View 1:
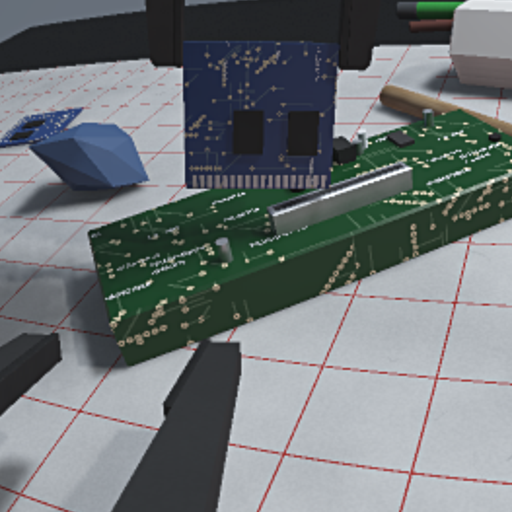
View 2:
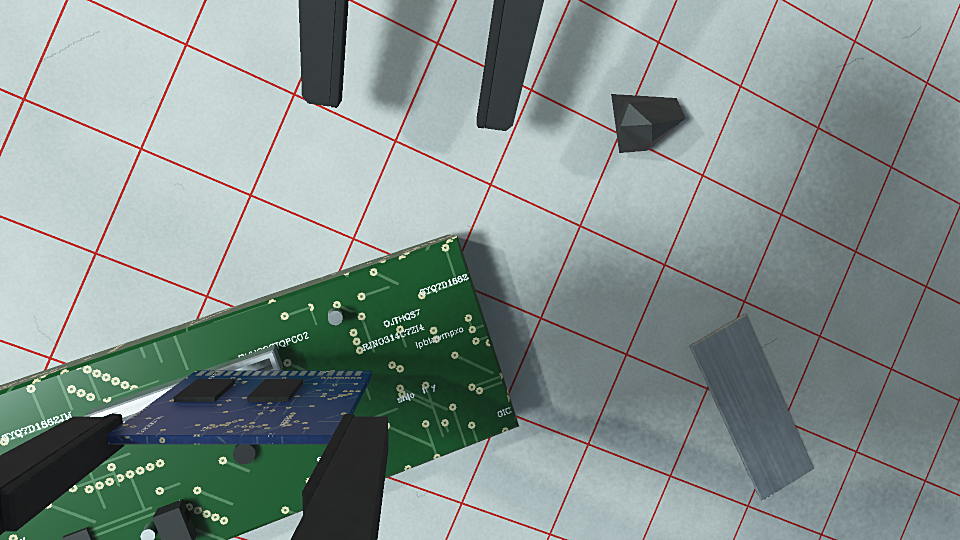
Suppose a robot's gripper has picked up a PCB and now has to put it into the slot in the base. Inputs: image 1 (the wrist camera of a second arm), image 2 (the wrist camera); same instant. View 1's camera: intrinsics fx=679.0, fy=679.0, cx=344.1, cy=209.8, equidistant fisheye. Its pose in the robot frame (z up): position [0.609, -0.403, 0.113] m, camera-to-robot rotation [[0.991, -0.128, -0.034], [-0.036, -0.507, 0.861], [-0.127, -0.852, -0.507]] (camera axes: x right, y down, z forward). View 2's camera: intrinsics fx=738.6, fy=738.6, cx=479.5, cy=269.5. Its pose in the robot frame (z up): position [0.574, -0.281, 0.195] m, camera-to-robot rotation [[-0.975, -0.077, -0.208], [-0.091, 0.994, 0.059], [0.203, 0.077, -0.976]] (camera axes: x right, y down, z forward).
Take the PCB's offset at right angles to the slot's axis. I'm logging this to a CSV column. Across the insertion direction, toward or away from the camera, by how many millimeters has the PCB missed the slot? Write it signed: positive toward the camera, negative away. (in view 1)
4.7
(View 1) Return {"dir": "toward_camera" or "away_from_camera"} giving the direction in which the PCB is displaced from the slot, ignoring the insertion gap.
{"dir": "toward_camera"}
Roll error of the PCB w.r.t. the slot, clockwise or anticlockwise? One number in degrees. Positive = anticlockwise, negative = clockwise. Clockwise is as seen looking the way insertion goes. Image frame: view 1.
-18
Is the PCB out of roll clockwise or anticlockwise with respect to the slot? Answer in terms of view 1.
Clockwise
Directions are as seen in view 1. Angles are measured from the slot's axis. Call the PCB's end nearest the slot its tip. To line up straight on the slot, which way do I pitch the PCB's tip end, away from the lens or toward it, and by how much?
Away from the lens, 4°
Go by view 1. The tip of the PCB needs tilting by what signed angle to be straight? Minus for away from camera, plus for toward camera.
-4°
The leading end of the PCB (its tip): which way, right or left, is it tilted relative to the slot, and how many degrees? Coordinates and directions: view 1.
Left, 12°
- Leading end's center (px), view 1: [258, 187]
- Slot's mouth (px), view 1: [340, 186]
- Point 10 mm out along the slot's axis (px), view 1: [335, 154]
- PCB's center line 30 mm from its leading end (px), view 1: [260, 78]
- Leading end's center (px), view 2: [283, 373]
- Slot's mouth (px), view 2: [184, 394]
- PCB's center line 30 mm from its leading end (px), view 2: [239, 420]
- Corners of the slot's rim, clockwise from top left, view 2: [91, 420], [269, 357], [273, 368], [96, 431]
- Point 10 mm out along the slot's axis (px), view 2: [175, 405]
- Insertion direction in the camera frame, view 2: [-0.20, -0.08, 0.98]
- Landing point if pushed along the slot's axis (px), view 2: [285, 367]
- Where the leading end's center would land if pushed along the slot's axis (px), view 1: [262, 209]
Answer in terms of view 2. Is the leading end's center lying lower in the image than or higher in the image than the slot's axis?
Higher
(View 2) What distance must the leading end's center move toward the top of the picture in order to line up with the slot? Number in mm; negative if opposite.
-5.0
